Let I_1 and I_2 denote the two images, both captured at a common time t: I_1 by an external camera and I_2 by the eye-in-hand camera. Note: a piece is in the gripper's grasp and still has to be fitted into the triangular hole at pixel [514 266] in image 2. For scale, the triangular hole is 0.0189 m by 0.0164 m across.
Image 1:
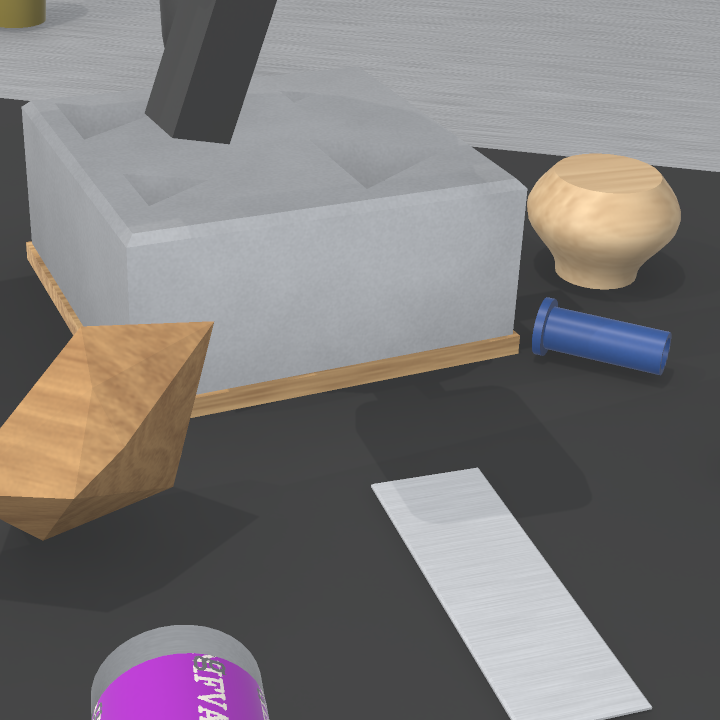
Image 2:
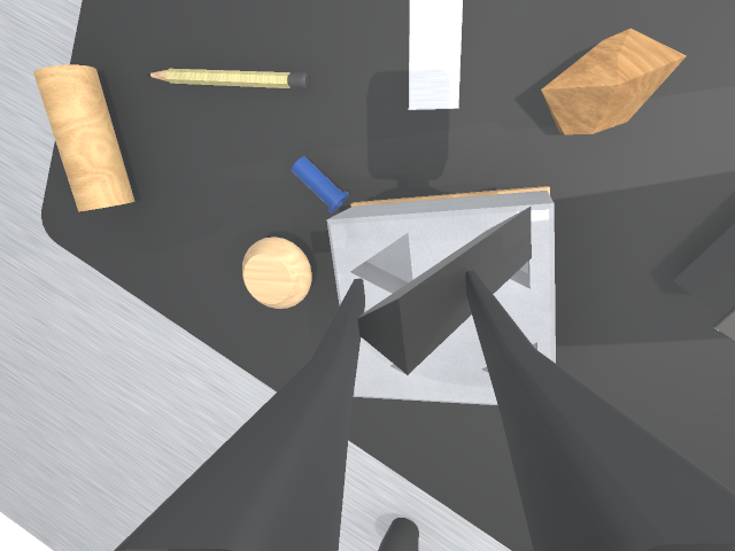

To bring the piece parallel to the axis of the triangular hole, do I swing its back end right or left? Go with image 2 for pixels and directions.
right
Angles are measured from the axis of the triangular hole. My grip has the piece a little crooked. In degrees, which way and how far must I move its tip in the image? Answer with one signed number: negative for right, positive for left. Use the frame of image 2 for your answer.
20°
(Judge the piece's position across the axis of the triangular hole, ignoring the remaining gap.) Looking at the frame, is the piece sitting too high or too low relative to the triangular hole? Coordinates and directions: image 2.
Too high
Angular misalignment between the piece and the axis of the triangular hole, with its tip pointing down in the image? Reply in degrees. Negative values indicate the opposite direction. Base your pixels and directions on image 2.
-6
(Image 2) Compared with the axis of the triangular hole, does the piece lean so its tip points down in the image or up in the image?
up
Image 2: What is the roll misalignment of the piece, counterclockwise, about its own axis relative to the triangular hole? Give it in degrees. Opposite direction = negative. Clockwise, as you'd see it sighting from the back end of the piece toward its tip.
-1
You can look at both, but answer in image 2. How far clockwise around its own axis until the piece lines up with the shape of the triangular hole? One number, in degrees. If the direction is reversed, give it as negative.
-1
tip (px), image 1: (182, 131)
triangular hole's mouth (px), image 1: (160, 186)
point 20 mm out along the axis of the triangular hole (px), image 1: (157, 96)
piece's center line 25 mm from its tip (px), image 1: (221, 9)
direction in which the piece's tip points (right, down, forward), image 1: [-0.33, 0.90, 0.27]
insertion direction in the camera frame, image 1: [-0.04, 0.87, 0.48]
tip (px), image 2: (515, 231)
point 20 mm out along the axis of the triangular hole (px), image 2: (515, 282)
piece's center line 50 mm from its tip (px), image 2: (446, 284)
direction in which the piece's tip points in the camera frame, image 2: [0.60, -0.34, 0.72]
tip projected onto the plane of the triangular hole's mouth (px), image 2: (515, 221)
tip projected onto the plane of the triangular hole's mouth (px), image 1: (184, 218)
